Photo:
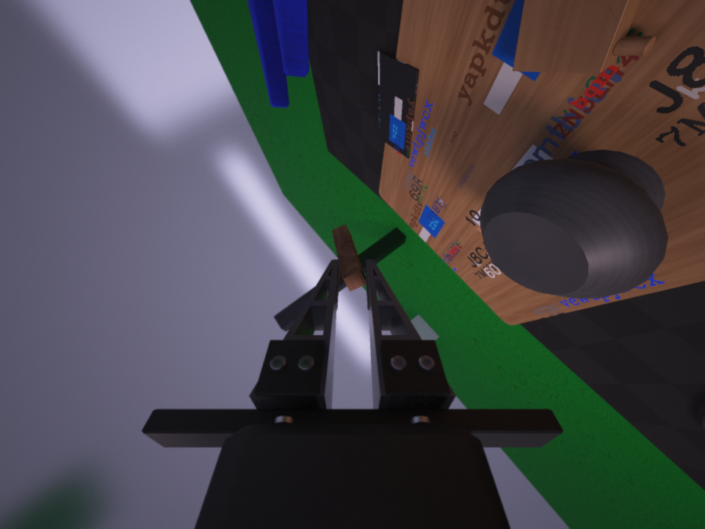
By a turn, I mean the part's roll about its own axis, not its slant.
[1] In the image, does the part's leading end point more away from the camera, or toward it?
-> away
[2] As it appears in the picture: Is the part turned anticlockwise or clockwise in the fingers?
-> anticlockwise
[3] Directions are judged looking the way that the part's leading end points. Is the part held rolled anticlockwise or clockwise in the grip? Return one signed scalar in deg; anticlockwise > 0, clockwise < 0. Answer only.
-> 23.2
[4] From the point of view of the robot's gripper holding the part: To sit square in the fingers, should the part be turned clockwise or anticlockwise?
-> clockwise
